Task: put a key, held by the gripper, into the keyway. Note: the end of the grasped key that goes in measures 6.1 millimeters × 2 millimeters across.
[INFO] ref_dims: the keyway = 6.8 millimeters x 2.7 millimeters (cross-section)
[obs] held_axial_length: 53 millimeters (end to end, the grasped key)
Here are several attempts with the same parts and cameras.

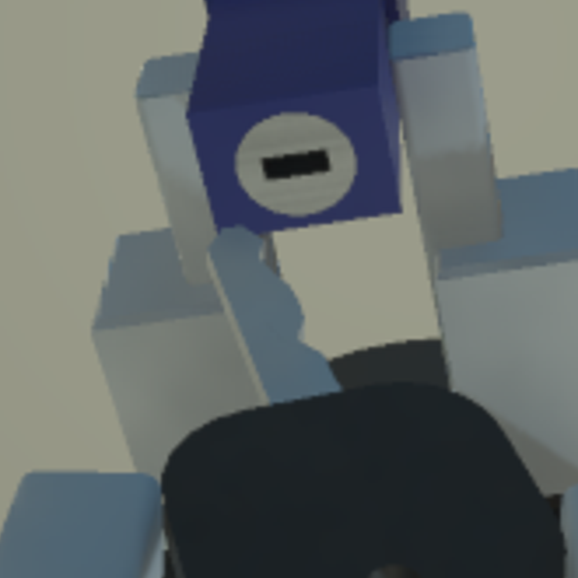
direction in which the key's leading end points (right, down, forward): [-0.35, -0.41, 0.84]

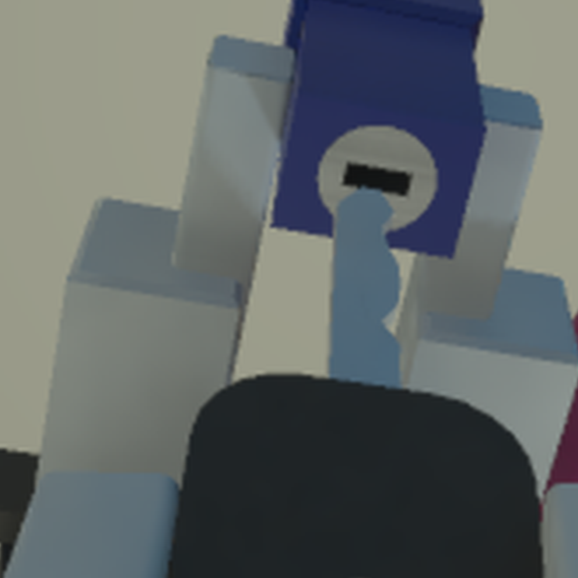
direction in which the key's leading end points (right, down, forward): [-0.04, -0.50, 0.87]

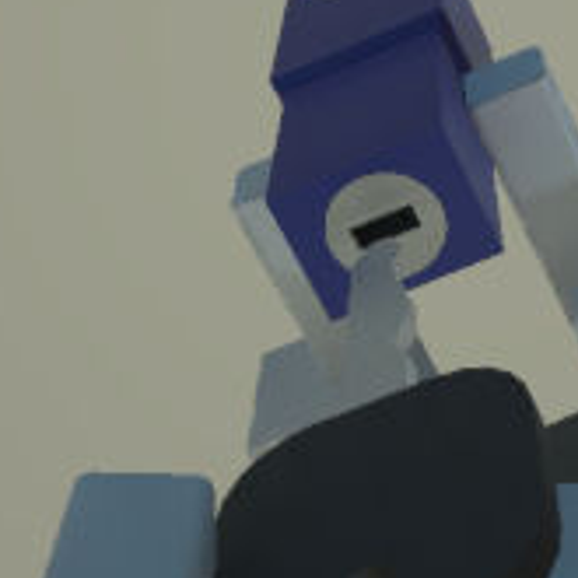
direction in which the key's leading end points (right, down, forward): [-0.03, -0.37, 0.93]

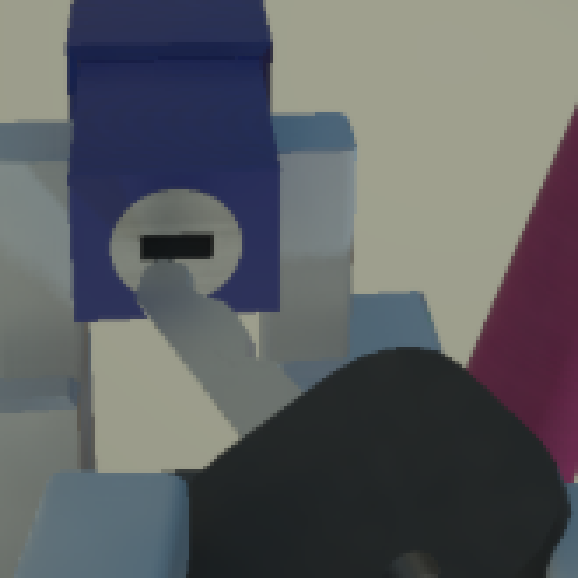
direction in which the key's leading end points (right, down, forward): [-0.53, -0.33, 0.78]
